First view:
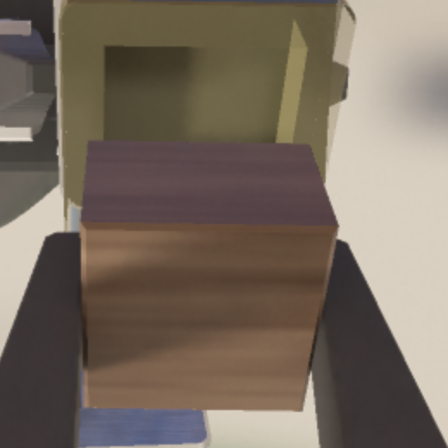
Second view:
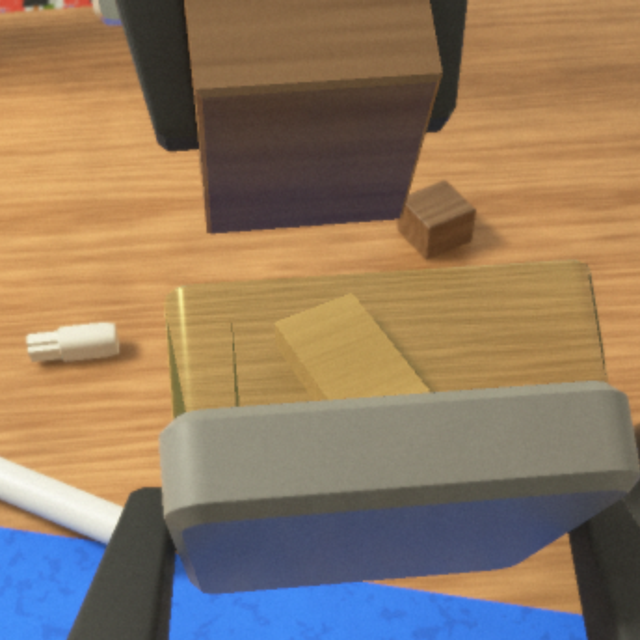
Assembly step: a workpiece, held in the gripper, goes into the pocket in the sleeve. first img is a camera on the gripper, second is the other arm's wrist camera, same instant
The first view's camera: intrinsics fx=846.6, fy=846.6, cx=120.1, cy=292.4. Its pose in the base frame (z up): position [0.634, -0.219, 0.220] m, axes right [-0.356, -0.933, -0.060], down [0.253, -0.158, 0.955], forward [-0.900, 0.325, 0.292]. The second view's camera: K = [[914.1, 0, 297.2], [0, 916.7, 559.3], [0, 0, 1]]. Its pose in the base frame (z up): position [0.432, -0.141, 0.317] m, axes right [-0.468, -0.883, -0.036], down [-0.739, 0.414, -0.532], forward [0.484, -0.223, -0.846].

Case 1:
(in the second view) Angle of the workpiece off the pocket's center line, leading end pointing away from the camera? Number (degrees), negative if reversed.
-2
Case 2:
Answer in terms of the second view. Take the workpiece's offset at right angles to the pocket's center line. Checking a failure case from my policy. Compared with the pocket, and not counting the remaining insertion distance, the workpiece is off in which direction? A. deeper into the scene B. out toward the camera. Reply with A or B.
B
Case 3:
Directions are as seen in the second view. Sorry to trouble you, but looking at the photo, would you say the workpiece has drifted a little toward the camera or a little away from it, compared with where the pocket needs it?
toward
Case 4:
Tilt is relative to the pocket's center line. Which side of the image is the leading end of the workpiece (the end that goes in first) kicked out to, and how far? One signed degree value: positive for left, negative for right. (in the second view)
-2°
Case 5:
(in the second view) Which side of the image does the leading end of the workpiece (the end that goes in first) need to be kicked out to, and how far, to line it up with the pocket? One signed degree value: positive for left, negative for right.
2°
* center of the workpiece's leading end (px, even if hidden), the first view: (191, 232)
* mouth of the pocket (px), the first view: (198, 138)
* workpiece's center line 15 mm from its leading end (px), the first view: (198, 299)
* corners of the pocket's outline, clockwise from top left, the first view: (104, 45), (307, 48), (280, 218), (103, 216)
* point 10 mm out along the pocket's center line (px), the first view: (203, 170)
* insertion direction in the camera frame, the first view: [-0.01, -0.63, 0.78]
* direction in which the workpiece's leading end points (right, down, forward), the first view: [0.01, -0.60, 0.80]
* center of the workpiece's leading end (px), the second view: (312, 165)
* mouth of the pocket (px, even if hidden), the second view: (358, 359)
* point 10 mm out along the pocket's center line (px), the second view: (349, 283)
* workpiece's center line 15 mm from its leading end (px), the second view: (298, 64)
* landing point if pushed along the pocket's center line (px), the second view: (333, 359)
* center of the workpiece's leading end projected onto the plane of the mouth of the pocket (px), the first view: (179, 139)
